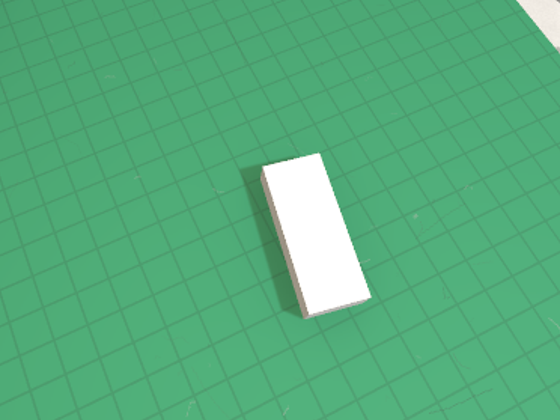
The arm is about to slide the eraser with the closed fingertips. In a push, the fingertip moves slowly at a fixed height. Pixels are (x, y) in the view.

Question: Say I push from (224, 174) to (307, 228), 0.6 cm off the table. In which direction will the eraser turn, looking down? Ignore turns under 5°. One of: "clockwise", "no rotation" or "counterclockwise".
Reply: clockwise
